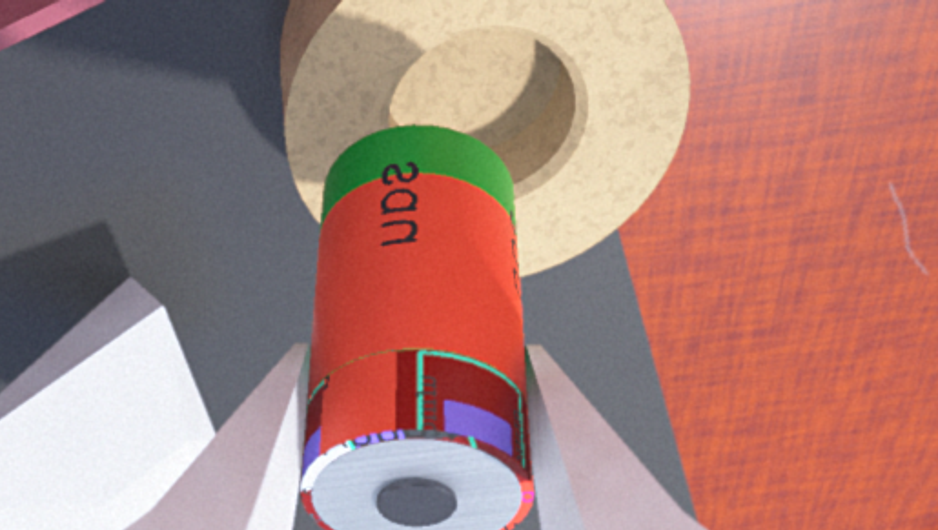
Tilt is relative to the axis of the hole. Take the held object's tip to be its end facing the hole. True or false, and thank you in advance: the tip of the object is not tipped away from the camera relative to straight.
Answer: True
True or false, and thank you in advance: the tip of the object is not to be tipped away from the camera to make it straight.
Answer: False
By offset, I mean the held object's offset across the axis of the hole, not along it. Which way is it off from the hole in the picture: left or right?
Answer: Left
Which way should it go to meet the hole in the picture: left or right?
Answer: Right
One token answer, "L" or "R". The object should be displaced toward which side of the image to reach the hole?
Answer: R
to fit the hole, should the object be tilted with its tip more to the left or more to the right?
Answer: left
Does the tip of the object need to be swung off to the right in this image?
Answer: No.
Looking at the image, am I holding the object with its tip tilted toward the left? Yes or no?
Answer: No
